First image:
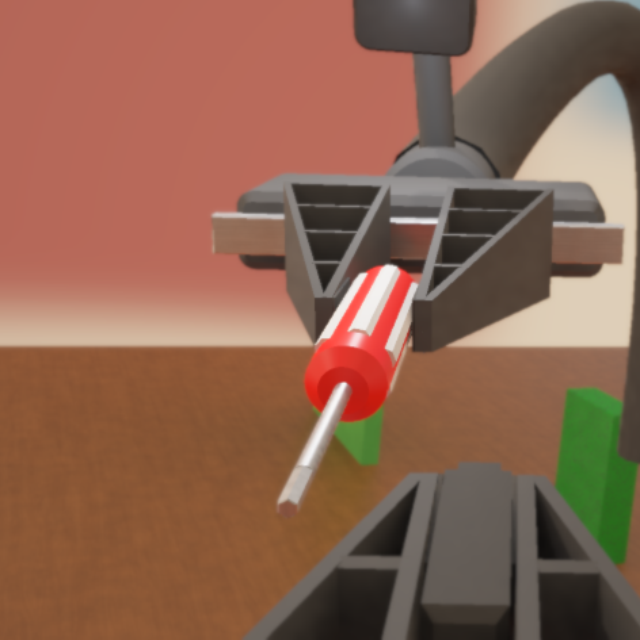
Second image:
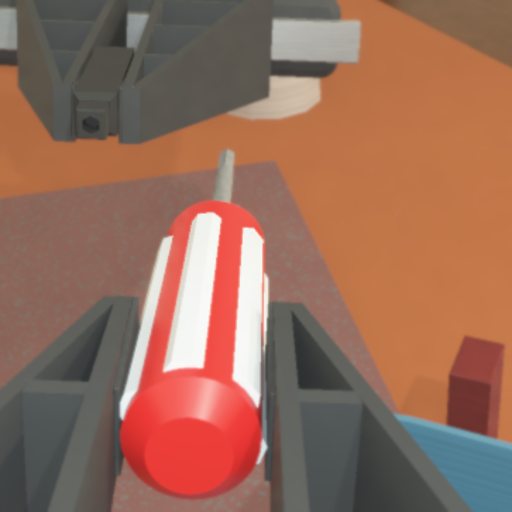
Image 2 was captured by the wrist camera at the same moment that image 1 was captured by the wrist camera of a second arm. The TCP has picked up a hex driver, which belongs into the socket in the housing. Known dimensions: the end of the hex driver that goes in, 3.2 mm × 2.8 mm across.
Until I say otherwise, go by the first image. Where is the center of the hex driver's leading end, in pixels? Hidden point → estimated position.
(287, 508)
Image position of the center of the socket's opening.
(479, 482)
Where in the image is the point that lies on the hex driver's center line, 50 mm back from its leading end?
(351, 372)
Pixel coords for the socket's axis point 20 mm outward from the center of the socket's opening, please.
(484, 428)
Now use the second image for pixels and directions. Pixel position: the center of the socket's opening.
(90, 125)
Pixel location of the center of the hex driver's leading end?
(227, 156)
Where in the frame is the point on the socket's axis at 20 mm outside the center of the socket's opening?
(73, 164)
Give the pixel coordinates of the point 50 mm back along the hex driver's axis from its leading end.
(213, 261)
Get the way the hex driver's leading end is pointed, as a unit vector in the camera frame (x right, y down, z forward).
[0.01, -0.29, 0.96]
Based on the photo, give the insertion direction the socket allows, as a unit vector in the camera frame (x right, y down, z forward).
[0.00, -0.36, 0.93]
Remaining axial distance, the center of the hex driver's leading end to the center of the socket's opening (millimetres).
0.9 mm
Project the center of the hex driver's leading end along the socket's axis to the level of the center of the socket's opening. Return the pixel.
(227, 154)
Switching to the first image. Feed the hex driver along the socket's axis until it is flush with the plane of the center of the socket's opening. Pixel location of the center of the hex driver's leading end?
(285, 511)
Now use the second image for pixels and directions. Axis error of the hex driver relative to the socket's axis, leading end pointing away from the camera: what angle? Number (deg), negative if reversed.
+4
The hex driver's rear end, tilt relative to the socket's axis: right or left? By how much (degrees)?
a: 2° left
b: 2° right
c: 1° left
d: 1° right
a
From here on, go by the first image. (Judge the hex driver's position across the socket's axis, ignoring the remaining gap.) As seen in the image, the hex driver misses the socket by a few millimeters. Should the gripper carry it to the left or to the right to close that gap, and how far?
To the right, 24.8 mm
